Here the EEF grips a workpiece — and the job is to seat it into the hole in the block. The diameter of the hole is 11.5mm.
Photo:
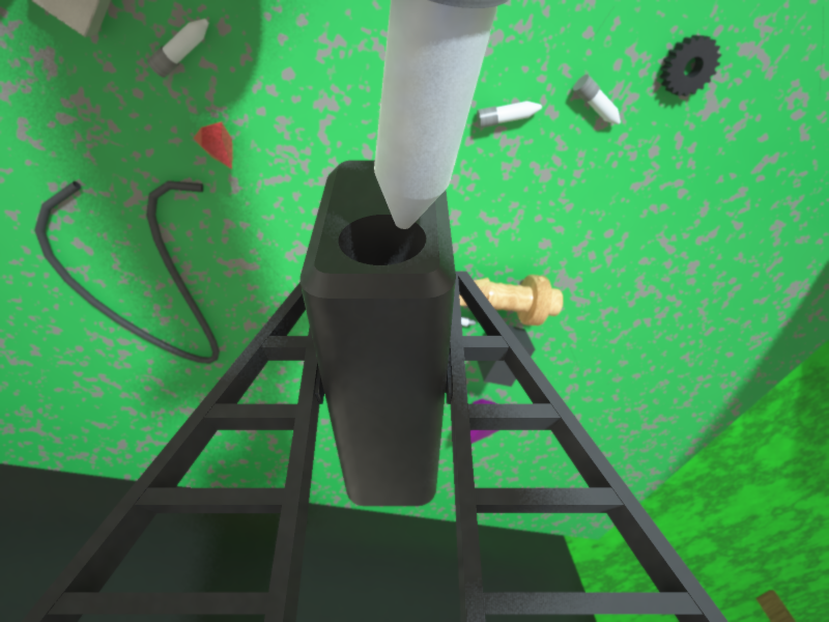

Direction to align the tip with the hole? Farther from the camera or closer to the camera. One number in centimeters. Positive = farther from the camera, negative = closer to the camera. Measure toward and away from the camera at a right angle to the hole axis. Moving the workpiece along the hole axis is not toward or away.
-0.15
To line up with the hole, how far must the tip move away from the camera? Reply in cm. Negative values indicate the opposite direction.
-0.15
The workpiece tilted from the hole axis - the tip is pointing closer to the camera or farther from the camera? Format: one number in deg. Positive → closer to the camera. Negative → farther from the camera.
-11.1
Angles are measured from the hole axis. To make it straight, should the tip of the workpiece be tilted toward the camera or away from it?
The tip should be tilted 11.1° toward the camera.
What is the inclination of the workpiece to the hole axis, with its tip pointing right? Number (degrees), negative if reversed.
-7.9
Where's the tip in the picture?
(403, 222)
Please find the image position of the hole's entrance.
(382, 238)
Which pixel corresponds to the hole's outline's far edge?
(382, 214)
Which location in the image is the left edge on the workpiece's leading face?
(394, 222)
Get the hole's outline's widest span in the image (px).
88 px
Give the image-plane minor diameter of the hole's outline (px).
51 px
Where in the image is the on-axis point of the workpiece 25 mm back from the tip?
(441, 13)
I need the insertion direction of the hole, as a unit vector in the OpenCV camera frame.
[0.00, 0.72, 0.69]
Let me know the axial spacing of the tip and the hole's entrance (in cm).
0.13 cm
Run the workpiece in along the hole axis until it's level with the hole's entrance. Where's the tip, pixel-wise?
(403, 231)
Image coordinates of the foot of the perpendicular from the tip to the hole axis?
(382, 229)
